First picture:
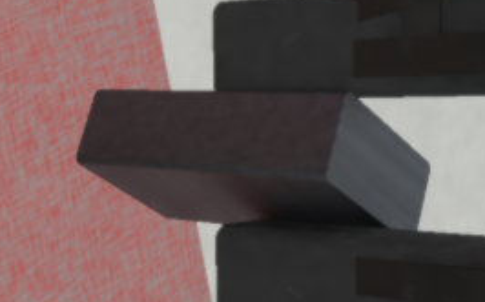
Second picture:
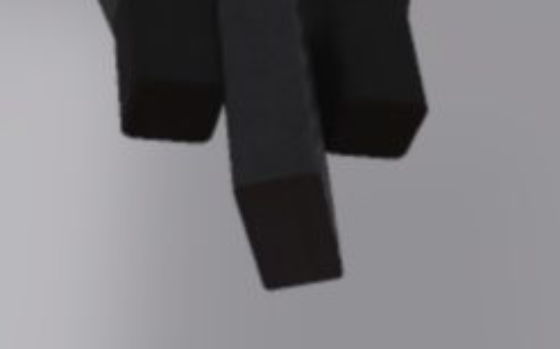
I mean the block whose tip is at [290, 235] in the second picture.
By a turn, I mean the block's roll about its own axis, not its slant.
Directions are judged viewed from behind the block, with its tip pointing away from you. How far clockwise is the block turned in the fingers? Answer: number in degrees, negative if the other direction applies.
+24
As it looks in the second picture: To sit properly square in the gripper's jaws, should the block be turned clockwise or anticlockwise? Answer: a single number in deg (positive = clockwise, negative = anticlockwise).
+24
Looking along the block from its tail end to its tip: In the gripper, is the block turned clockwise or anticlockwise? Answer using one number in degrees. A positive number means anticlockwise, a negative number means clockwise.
-24
